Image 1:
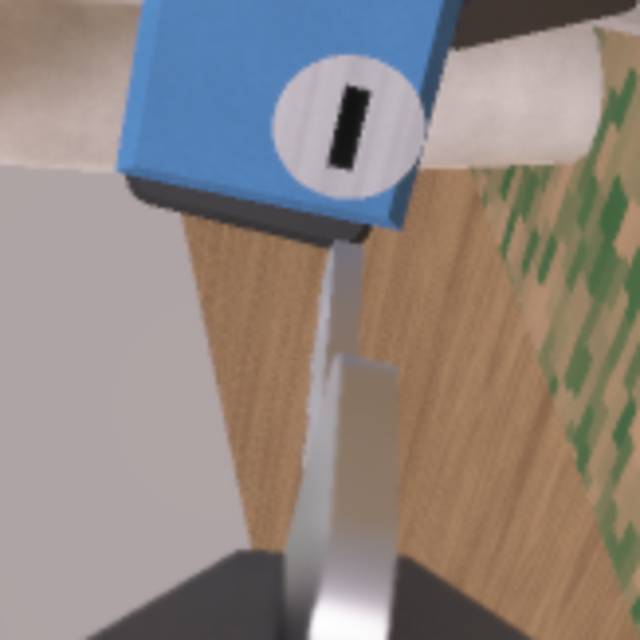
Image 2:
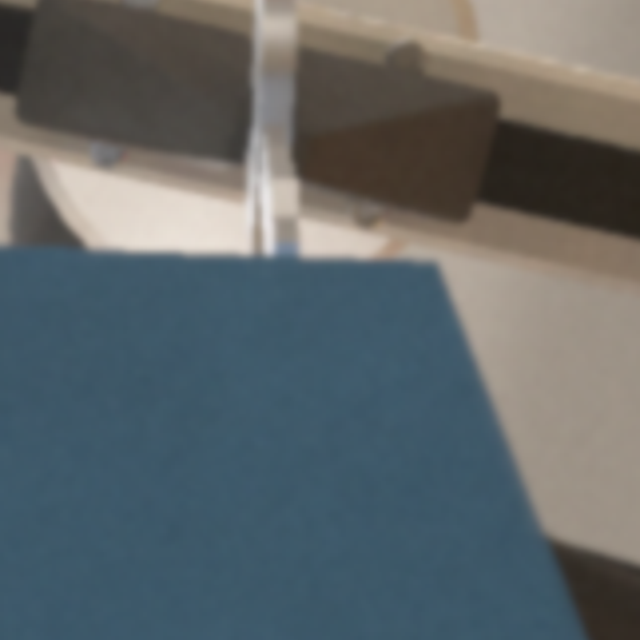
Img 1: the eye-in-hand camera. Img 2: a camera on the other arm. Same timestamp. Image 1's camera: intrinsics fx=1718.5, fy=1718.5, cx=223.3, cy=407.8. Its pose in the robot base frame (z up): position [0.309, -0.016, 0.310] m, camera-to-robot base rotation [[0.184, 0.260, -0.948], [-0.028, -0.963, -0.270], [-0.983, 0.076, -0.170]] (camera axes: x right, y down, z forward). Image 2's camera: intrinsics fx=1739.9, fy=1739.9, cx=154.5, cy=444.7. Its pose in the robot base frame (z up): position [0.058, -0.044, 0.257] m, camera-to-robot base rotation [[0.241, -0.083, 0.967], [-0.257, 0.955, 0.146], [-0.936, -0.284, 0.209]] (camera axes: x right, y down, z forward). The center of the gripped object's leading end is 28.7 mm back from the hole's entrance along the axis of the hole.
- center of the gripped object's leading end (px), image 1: (339, 270)
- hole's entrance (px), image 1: (348, 128)
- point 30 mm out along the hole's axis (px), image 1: (337, 277)
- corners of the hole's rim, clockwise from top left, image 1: (345, 84), (371, 90), (352, 171), (326, 165)
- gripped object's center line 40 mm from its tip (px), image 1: (315, 591)
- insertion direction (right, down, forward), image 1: [0.09, -0.50, 0.86]
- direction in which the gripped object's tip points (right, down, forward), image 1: [0.09, -0.50, 0.86]
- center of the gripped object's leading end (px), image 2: (286, 257)
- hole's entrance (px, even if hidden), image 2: (301, 399)
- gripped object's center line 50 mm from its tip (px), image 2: (268, 111)
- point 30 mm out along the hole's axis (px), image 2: (284, 252)
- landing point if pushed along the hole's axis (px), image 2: (303, 399)
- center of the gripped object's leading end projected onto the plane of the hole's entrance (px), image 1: (349, 129)

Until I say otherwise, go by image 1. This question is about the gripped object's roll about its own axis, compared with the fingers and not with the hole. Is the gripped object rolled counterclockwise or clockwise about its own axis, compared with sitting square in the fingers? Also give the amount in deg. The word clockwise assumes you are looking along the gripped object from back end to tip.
clockwise, 10.9°

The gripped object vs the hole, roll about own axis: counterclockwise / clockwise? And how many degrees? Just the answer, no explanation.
0.0°
